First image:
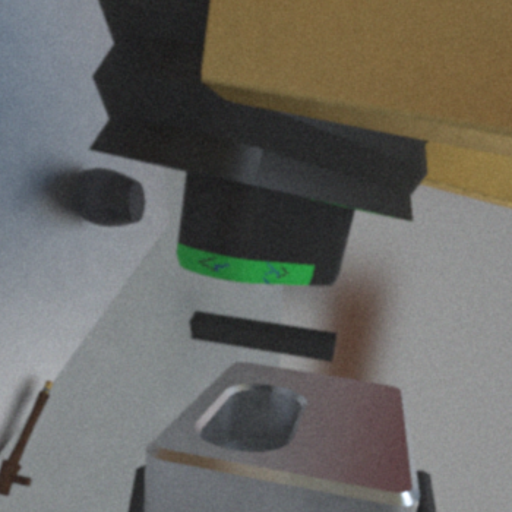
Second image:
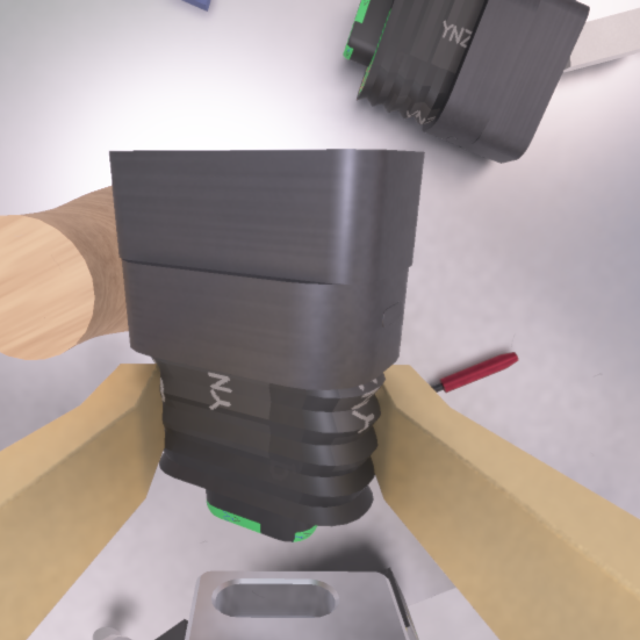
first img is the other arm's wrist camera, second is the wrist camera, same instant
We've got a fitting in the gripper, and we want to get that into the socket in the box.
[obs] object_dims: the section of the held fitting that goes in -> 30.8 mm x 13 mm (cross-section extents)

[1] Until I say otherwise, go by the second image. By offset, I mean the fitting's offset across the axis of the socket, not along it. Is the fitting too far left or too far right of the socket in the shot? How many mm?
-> Left, 4.0 mm
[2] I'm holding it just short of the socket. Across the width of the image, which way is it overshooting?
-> To the left.
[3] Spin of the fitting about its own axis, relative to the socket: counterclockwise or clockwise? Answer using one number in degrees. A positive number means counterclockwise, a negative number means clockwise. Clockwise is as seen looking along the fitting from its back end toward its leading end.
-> -31
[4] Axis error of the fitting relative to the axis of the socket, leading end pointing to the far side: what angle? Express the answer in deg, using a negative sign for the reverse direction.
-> 5
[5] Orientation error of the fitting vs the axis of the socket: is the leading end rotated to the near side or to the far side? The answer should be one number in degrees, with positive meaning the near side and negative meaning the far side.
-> -5
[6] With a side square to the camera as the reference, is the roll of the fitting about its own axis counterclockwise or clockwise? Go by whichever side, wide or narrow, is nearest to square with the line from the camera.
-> Clockwise
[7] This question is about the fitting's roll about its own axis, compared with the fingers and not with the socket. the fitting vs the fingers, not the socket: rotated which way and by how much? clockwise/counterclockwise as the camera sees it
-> clockwise, 31°
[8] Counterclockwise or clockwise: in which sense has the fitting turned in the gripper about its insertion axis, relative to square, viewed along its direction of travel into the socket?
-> Clockwise
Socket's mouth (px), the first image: (256, 412)
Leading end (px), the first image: (262, 275)
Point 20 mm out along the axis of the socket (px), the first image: (268, 299)
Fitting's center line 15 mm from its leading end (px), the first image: (282, 168)
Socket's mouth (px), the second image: (275, 597)
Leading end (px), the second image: (260, 516)
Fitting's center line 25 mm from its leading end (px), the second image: (260, 427)
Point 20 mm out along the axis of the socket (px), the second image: (276, 531)
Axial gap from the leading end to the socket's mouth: 24.1 mm
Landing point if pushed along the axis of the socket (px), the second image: (260, 595)
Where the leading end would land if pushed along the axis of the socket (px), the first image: (247, 419)
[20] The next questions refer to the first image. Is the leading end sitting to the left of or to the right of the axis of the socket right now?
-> Left
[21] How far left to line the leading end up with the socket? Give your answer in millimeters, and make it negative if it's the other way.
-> -1.3
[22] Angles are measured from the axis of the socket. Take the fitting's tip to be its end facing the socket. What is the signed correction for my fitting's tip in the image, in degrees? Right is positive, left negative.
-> 5°
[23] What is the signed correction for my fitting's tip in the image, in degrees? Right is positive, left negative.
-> 5°
